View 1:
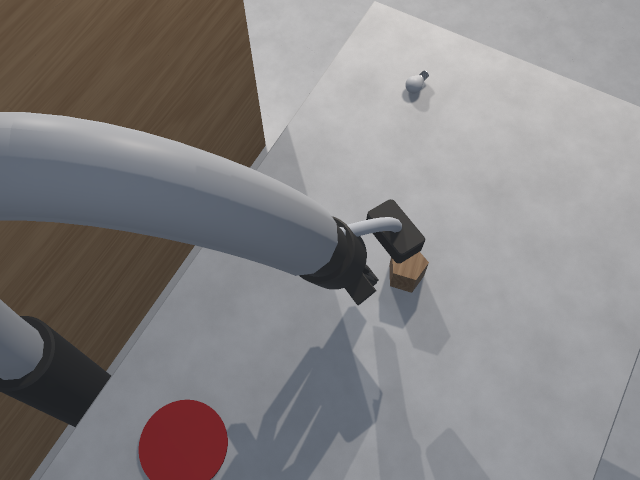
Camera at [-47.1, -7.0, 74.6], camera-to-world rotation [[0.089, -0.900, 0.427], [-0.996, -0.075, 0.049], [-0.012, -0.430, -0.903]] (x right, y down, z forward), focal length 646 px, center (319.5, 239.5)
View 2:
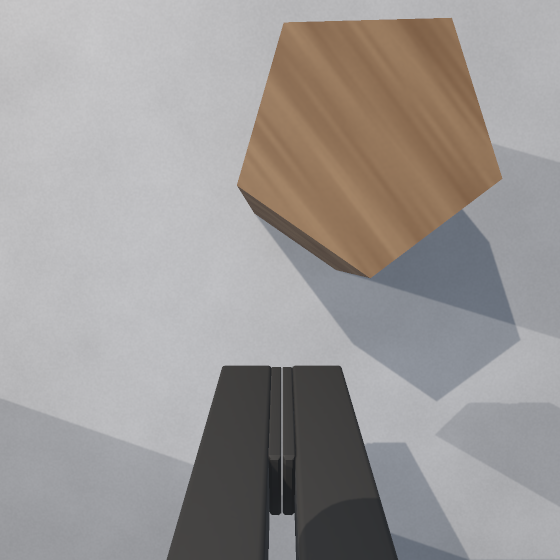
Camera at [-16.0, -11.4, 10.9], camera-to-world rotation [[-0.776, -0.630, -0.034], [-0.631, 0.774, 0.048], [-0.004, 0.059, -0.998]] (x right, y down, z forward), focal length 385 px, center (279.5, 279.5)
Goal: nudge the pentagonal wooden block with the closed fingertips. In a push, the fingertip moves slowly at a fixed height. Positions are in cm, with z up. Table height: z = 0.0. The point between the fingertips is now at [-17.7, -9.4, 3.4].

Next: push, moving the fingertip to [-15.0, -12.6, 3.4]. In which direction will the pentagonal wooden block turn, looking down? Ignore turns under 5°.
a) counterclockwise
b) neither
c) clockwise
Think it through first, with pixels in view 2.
The push goes from [281, 392] to [281, 180].
In view 2, it goes mostly up.
The center of mass is at [347, 167]. Projected to the push's height, it's at [358, 152].
The push's line passes left of the center of mass.
Pushing up, left of the center of mass, turns it clockwise.
Answer: c

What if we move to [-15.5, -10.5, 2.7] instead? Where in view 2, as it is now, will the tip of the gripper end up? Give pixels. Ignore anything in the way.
[235, 277]

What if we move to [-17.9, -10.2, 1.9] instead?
[310, 348]

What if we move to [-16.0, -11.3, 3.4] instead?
[278, 262]

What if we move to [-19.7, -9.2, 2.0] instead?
[344, 431]

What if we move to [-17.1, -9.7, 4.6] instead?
[271, 382]
